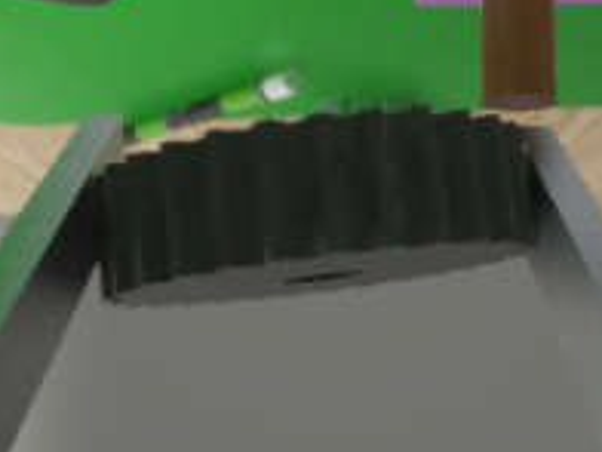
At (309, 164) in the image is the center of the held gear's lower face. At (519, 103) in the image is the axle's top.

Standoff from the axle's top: 8 mm

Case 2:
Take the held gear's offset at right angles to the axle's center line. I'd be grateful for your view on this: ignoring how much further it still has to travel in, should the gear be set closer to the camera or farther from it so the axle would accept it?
farther

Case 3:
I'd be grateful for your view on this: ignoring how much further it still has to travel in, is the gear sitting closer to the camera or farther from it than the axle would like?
closer
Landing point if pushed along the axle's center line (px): (310, 91)

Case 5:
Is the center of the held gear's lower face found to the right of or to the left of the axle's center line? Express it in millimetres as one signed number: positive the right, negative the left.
-23

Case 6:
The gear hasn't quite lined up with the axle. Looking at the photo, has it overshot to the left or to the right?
It has overshot to the left.
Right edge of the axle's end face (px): (557, 103)
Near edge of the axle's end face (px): (522, 93)
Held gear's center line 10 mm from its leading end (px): (320, 257)
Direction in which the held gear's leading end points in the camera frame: [-0.12, -0.97, 0.21]

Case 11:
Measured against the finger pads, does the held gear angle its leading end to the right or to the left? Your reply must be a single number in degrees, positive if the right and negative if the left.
-8
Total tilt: 8°
